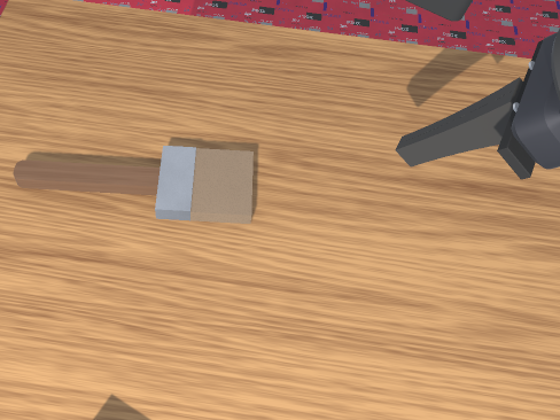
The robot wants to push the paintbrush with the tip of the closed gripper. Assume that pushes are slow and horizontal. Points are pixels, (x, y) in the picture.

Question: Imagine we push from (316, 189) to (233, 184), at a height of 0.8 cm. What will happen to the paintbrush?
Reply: It slides along with almost no turn.
